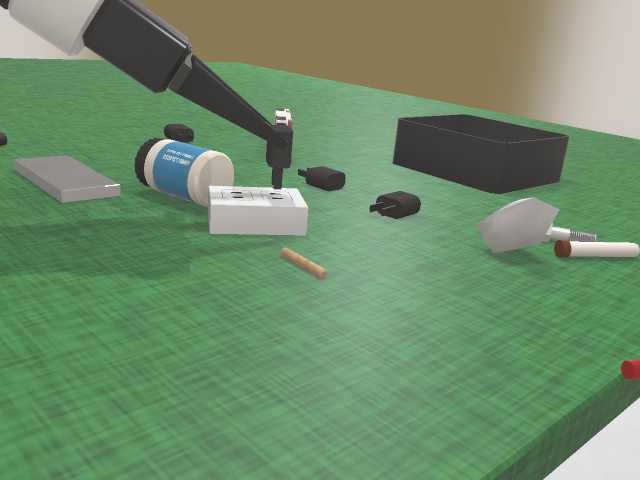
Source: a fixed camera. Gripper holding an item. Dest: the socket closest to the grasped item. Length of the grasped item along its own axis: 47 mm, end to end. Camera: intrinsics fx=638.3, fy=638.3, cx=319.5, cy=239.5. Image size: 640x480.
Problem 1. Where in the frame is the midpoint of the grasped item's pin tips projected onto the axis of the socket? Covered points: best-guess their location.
(277, 187)
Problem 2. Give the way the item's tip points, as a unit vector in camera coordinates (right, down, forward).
[-0.09, 0.94, 0.34]
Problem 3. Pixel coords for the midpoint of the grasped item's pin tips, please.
(276, 187)
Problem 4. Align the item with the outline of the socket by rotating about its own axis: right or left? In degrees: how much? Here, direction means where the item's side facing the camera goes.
0°
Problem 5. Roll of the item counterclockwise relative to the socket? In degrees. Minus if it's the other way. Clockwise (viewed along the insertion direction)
0
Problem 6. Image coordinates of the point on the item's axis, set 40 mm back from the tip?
(279, 136)
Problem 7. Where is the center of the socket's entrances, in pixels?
(276, 196)
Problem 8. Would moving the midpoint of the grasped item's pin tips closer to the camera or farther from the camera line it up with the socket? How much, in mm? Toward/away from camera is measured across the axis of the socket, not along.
Unclear from this view: somewhere between 11 mm closer and 2 mm farther. A closer look or another angle would help.
